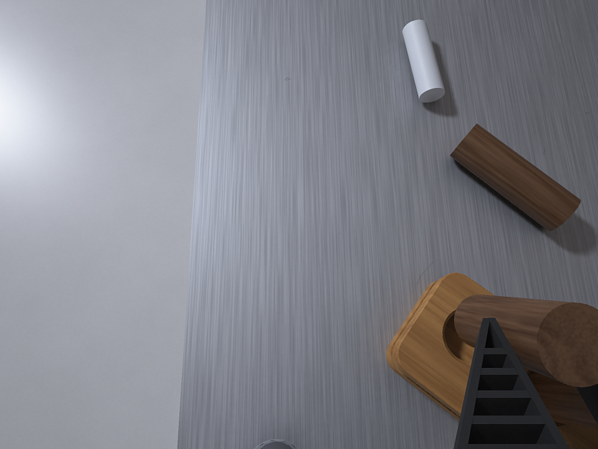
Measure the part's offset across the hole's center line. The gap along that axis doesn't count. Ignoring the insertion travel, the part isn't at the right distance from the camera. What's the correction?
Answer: Move it farther from the camera.

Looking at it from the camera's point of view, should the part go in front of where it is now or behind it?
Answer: behind

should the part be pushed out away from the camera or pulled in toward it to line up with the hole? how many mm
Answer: pushed out away from the camera, 2.6 mm

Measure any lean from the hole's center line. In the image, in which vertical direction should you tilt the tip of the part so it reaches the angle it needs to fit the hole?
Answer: Down

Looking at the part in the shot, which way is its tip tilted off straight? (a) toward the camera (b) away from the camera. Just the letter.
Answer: b

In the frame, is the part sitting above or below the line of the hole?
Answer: Above

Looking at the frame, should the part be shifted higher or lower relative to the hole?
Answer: Lower

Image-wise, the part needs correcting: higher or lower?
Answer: Lower
